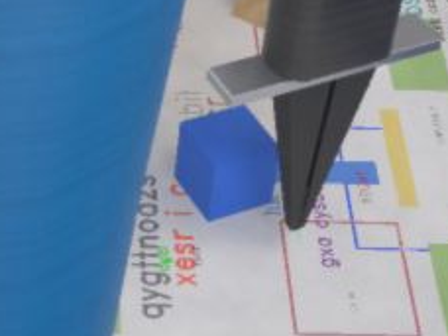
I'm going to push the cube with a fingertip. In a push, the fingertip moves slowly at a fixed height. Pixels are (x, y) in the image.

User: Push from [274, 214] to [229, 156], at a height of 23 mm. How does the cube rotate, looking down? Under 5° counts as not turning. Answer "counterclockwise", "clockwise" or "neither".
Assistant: neither
